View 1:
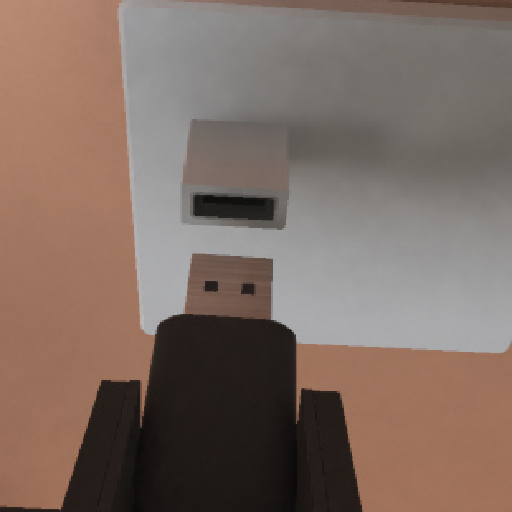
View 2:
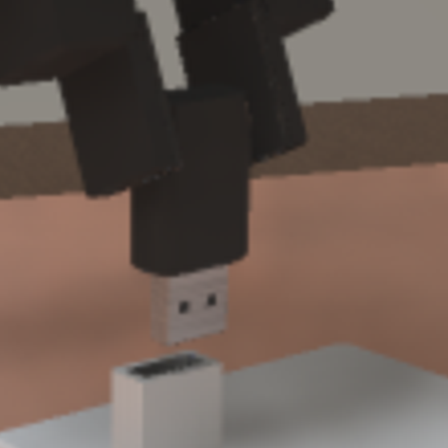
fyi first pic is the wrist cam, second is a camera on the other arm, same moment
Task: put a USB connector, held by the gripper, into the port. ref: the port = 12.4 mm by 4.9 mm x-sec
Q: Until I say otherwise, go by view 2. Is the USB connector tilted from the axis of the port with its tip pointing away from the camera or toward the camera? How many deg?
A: 2 degrees away

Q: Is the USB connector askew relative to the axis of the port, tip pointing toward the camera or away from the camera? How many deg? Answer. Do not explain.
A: 2 degrees away

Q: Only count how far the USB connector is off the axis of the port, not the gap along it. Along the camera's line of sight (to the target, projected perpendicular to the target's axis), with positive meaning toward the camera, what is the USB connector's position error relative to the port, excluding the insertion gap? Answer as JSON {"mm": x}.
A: {"mm": 4.1}

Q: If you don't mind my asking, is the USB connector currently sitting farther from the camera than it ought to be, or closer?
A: closer
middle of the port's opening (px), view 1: [234, 207]
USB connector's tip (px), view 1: [231, 263]
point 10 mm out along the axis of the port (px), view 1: [231, 259]
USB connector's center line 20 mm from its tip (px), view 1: [222, 392]
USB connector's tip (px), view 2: [188, 334]
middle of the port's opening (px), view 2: [166, 365]
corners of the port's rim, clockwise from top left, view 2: [126, 369], [187, 354], [206, 362], [145, 377]
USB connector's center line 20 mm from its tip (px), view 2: [190, 210]
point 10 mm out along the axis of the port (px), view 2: [166, 305]
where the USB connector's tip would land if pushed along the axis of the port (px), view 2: [188, 374]
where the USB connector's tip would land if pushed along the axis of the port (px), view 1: [233, 230]

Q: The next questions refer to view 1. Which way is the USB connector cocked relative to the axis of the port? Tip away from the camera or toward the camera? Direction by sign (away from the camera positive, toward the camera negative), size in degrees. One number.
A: -2

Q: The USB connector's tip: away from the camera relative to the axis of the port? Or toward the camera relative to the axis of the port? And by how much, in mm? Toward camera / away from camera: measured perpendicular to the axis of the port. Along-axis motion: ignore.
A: 5.3 mm away

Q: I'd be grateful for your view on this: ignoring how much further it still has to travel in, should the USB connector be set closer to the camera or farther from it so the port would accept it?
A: closer
